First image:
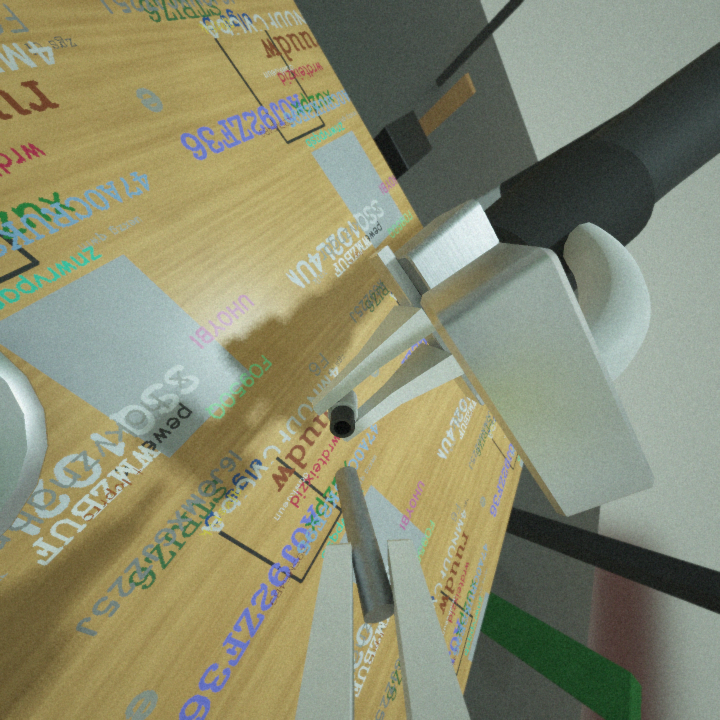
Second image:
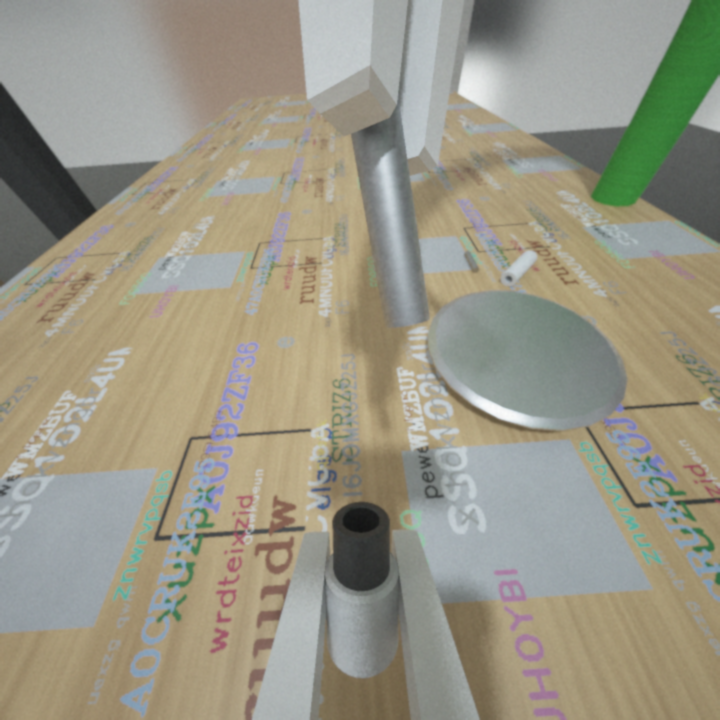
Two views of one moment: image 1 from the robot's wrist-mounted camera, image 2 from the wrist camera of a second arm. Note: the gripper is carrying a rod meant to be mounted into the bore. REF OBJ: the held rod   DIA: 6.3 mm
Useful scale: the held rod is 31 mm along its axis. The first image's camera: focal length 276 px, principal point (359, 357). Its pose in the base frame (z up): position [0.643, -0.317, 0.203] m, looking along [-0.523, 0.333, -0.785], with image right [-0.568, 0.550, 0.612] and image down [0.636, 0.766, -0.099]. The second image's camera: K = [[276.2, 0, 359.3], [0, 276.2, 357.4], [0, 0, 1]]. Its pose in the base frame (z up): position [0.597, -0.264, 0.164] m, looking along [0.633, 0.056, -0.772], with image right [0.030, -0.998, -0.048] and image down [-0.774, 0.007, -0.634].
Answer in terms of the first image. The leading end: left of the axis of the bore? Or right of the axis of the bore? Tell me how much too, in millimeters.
right, 1.7 mm
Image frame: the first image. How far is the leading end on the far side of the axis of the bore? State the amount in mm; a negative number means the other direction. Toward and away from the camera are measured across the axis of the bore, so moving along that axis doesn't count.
-10.3
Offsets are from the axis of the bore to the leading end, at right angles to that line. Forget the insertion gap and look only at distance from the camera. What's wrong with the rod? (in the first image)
Too close to the camera.
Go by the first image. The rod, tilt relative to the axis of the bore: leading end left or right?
left
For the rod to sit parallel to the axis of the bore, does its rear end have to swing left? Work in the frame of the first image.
yes
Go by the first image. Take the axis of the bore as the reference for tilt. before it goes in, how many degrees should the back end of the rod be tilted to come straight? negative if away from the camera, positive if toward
+4°
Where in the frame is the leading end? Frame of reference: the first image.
(345, 474)
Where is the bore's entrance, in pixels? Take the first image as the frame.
(342, 428)
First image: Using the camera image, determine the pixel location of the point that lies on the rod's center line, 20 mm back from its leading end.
(364, 548)
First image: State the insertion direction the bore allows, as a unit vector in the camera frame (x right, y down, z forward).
[-0.03, -0.38, 0.92]
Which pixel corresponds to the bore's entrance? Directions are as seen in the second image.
(361, 518)
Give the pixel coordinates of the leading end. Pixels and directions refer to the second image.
(407, 322)
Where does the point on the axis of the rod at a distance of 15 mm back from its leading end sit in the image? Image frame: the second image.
(388, 207)
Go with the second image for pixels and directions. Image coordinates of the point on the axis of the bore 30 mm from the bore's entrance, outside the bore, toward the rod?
(358, 352)
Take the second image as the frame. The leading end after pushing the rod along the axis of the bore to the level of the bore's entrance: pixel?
(406, 552)
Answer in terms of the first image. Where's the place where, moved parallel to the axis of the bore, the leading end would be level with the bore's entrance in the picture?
(347, 406)
